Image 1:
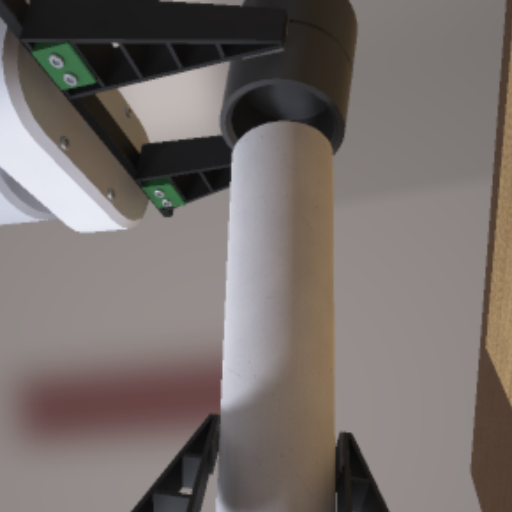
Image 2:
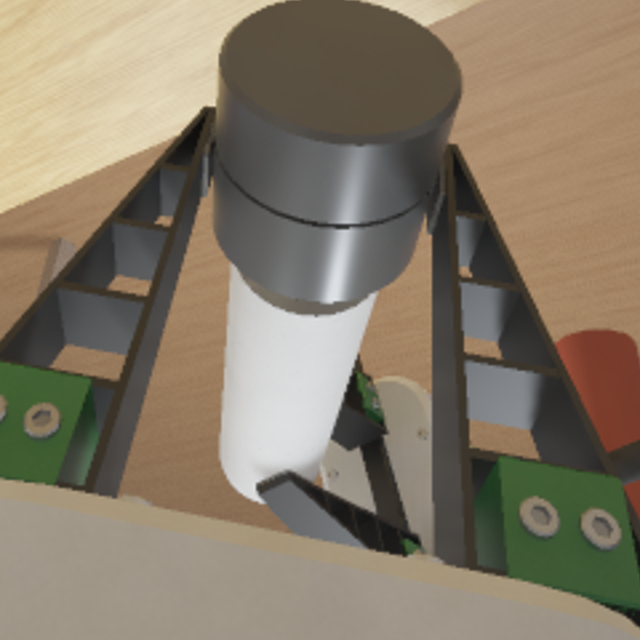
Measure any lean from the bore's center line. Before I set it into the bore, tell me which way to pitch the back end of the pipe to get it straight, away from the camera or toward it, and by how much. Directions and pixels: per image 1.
Away from the camera by 2°

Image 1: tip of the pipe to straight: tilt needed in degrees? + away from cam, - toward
-2°

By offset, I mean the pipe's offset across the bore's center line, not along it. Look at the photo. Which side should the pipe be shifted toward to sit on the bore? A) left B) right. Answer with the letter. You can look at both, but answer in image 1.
A

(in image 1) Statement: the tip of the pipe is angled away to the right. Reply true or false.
false

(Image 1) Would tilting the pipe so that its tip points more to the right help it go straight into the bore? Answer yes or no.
yes
